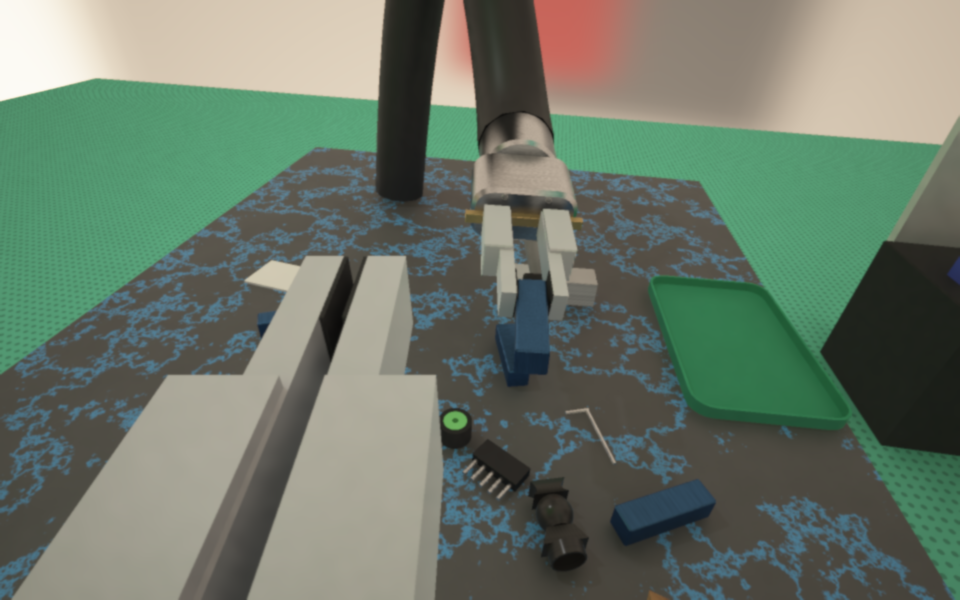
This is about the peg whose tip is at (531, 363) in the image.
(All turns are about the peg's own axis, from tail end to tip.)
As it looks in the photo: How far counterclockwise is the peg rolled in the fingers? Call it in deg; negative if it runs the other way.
4.4

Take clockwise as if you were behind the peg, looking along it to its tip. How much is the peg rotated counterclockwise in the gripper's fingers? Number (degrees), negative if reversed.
-4.4

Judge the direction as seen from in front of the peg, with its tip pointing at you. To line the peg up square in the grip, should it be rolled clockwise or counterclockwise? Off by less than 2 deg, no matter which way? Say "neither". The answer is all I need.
clockwise
